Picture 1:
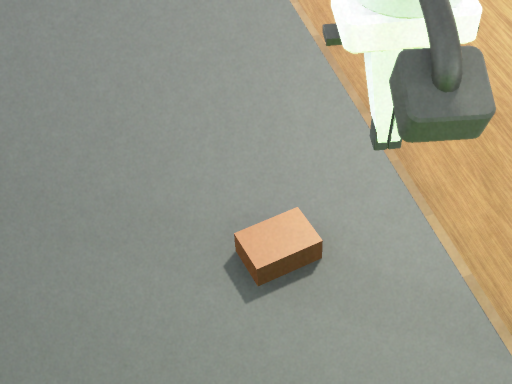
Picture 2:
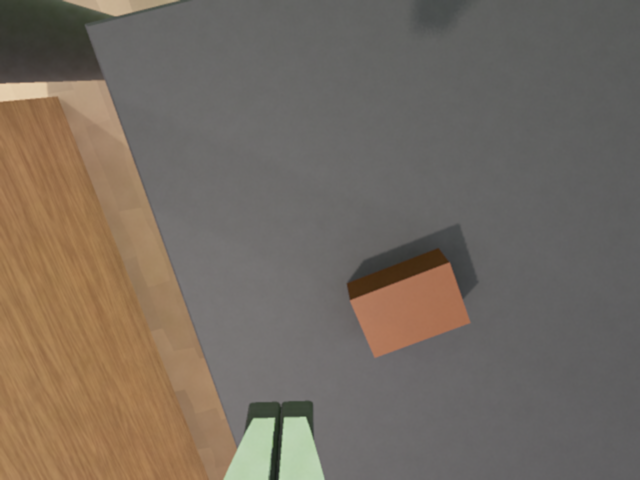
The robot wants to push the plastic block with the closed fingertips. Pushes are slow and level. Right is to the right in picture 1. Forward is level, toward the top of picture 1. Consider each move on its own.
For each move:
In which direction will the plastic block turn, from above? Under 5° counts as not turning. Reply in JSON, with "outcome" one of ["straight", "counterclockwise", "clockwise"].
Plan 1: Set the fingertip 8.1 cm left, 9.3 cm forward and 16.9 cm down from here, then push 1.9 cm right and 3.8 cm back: {"outcome": "clockwise"}
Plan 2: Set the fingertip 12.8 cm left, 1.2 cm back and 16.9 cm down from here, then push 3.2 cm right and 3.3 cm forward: {"outcome": "straight"}
